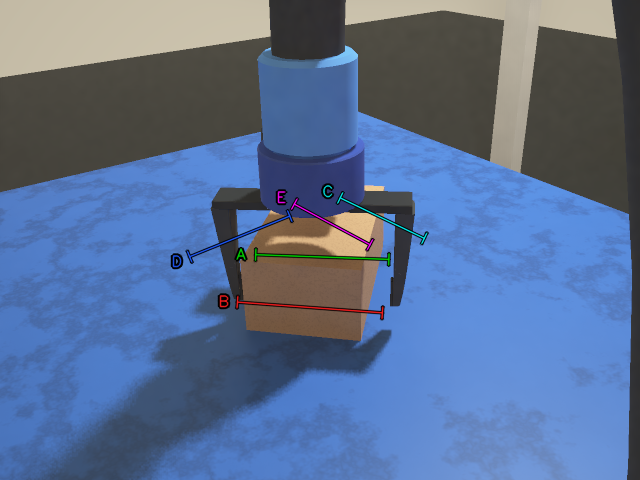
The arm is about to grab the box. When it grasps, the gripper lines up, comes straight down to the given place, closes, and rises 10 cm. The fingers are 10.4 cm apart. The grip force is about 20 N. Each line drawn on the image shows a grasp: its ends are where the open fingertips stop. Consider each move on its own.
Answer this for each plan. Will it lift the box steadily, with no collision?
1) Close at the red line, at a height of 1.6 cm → Yes.
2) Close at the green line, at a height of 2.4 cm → Yes.
